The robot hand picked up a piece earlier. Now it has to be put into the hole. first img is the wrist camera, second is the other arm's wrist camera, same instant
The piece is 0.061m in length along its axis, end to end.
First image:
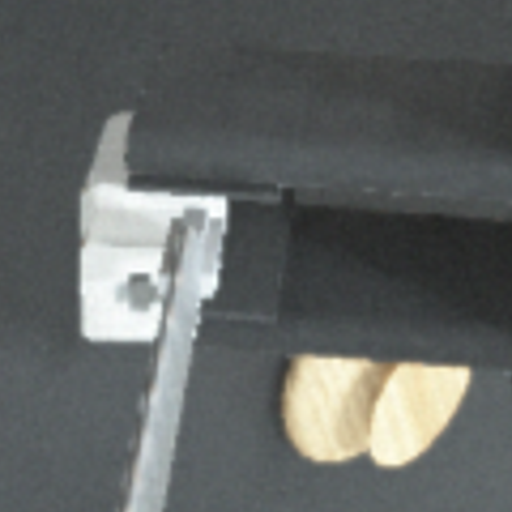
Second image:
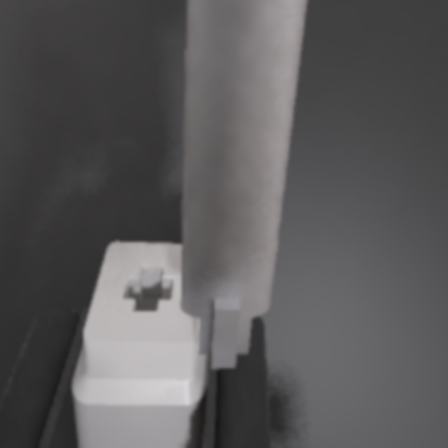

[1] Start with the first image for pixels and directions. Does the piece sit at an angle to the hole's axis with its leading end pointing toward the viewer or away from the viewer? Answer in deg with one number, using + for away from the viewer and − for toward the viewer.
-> -1
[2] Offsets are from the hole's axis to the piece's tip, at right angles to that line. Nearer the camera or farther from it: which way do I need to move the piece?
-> Farther from it.
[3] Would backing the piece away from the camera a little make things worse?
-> No
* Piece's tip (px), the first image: (197, 227)
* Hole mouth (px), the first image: (139, 294)
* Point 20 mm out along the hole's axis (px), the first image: (104, 455)
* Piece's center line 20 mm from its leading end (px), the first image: (165, 383)
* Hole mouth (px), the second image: (149, 287)
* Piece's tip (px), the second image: (223, 343)
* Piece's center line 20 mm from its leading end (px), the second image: (233, 189)
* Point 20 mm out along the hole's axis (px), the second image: (149, 145)
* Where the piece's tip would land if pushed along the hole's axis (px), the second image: (223, 344)
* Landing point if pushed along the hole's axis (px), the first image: (197, 225)
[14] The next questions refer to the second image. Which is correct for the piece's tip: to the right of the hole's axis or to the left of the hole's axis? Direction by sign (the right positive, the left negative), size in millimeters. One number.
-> 8.1
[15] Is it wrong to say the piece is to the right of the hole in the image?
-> No
